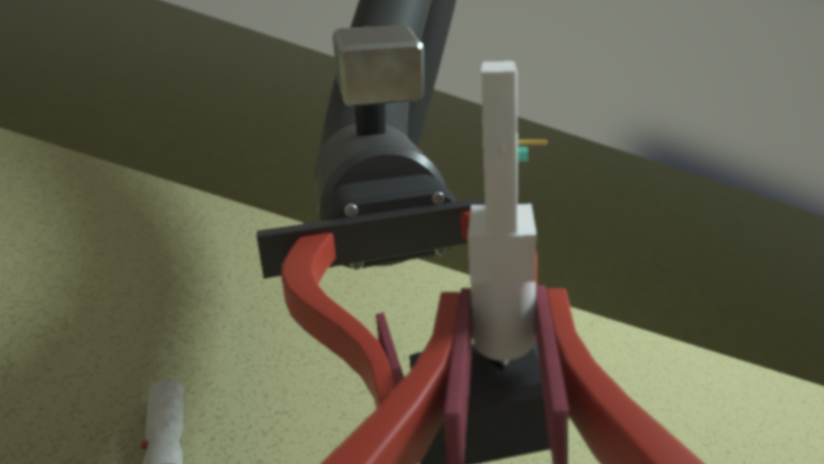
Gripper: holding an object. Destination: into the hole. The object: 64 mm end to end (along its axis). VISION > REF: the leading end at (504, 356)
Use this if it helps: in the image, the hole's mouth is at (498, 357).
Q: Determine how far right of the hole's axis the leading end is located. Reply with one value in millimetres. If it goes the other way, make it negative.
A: 1.4

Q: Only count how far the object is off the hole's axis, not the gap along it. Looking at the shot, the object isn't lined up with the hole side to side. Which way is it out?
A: Right

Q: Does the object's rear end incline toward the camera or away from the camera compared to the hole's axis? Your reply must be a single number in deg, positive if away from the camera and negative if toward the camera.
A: 0

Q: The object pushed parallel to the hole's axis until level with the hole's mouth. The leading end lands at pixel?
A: (504, 356)

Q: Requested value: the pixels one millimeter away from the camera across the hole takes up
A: 2.9

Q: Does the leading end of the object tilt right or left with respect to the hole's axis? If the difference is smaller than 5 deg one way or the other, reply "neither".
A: neither

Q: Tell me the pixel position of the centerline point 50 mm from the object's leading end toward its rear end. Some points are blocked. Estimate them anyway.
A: (500, 137)

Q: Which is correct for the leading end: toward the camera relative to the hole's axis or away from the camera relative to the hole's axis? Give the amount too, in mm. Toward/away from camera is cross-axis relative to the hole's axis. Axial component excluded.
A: away, 0.3 mm

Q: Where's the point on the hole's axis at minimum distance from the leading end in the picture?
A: (498, 357)

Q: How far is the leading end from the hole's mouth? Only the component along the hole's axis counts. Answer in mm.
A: 0.2 mm

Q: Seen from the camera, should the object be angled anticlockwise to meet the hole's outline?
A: Yes

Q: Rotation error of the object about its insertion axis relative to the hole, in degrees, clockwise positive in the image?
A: +13

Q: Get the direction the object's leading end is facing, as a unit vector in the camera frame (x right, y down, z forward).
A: [0.02, 0.95, 0.31]
